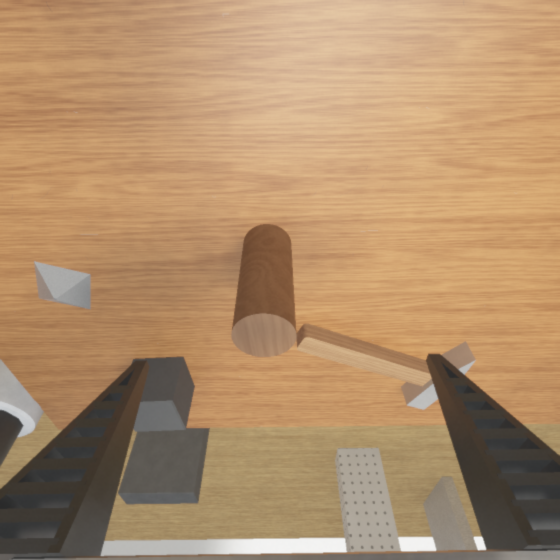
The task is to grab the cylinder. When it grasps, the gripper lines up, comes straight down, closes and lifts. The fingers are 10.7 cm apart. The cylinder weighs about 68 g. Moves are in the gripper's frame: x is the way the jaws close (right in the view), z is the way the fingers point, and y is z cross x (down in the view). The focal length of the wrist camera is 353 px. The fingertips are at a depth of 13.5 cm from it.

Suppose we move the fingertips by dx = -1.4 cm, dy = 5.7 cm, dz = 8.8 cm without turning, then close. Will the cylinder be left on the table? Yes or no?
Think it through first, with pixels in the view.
Open fingertips: (185, 309) and (343, 305)
Their height above the table: 6.4 cm
Way in: clear.
The fingers overlap it by 3.3 cm from their tips.
Width at the pads: 3.8 cm
Once gripped, the pads press on it head-on.
Weight: about 68 g
Center of mass: (265, 283), 0.8 cm horizontally from the middle of where it's gripped
The pads can hold that.
Answer: No

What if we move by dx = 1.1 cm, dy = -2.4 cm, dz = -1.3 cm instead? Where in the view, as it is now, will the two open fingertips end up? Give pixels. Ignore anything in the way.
(152, 348) and (496, 339)

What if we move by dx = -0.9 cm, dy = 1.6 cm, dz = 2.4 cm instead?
(153, 342) and (382, 336)
